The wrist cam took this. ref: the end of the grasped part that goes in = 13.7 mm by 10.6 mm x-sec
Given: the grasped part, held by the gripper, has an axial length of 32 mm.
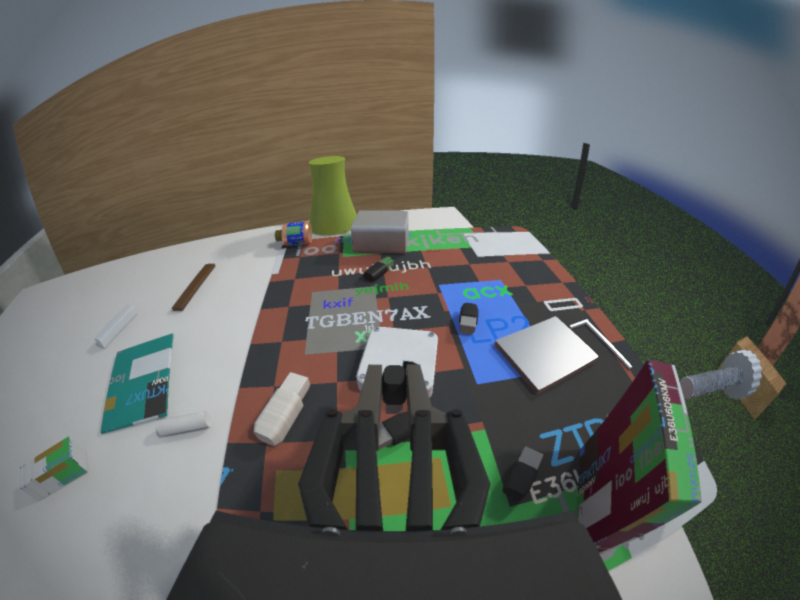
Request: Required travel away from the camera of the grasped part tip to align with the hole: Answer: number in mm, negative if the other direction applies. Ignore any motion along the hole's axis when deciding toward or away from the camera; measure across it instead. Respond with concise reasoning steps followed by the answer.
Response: Tip at (394, 405), hole at (409, 368)
Gap along the axis ≈ 10.9 mm
Pushed straight in, it lands at (394, 414)
Its miss has a component of 45.8 px nearer to the camera
Scale that way ≈ 1.13 px/mm
Offset = 45.8 / 1.13 = 40.5 mm
=> 40.5
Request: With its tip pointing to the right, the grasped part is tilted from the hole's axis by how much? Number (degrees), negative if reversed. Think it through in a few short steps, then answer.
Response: Tip at (394, 405)
30 mm back along its center line: (394, 376)
If it were straight, that would be at (393, 376)
The difference has a component of 1.0 px to the right
At about 1.75 px/mm, that's 1.0 / 1.75 = 0.6 mm
Its upper end leans asin(0.6 / 30) = 1° that way, so its tip points to the left
=> -1
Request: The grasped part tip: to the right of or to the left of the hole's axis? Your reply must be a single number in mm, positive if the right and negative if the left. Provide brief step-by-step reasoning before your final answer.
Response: Tip at (394, 405), hole at (409, 368)
Gap along the axis ≈ 10.9 mm
Pushed straight in, it lands at (394, 414)
Its miss has a component of 14.9 px to the left
Scale that way ≈ 1.42 px/mm
Offset = 14.9 / 1.42 = 10.5 mm
=> -10.5
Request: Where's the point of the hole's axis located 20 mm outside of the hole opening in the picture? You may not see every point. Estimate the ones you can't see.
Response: (409, 350)
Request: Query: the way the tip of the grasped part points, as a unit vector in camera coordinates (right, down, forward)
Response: [0.00, 0.78, 0.63]
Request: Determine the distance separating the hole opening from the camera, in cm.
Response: 24.5 cm
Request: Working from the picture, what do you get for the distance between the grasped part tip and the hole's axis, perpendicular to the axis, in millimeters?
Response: 42.1 mm
